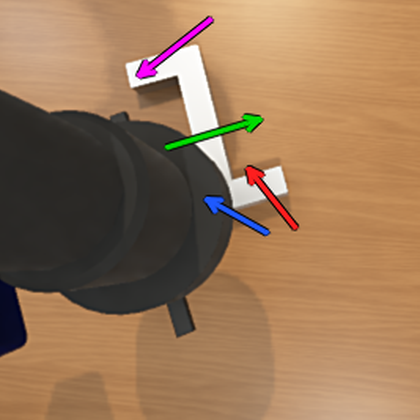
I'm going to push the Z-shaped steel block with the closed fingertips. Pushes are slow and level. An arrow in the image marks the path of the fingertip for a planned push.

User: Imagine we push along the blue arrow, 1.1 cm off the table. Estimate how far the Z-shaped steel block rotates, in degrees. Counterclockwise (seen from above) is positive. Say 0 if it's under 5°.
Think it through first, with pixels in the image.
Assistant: The push goes from (266, 232) to (207, 199).
In the image, it goes mostly left.
The center of mass is at (206, 129).
The push's line passes below the center of mass.
Pushing left, below the center of mass, turns it clockwise.
Answer: -12
